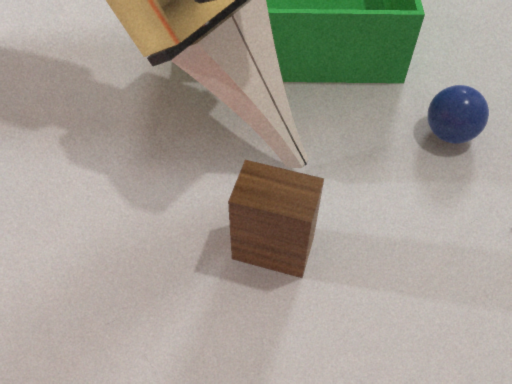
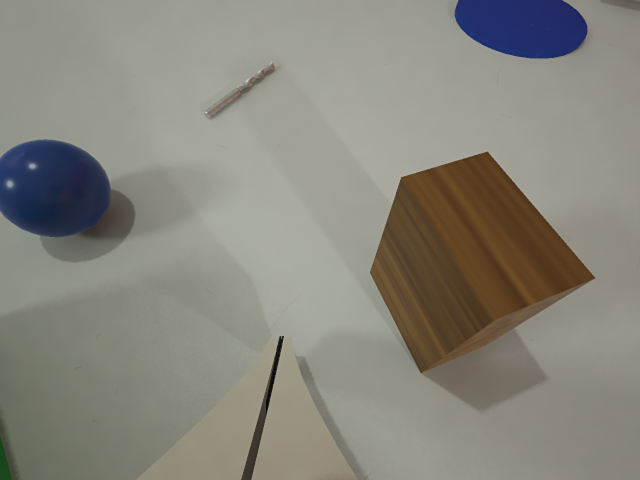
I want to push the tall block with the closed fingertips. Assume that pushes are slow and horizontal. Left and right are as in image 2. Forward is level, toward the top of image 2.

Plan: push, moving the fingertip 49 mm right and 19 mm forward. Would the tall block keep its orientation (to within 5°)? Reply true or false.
true
